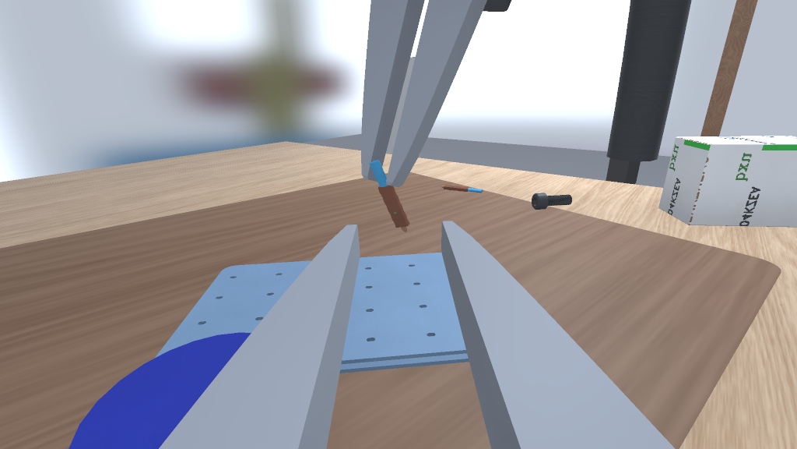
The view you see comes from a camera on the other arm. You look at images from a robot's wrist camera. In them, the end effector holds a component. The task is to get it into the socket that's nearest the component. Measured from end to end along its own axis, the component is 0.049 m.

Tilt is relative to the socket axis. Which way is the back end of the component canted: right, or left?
It's canted left.

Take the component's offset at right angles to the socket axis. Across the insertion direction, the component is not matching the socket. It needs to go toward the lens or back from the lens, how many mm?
Toward the lens, 4.0 mm.

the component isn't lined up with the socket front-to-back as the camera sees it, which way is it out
back, away from the camera

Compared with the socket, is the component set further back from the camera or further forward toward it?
Further back

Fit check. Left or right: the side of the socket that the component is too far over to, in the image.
Left

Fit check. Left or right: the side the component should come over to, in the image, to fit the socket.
Right

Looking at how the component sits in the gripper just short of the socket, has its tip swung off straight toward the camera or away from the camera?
Its tip has swung 7° away from the camera.

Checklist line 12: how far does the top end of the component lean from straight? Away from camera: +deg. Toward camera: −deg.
-7°
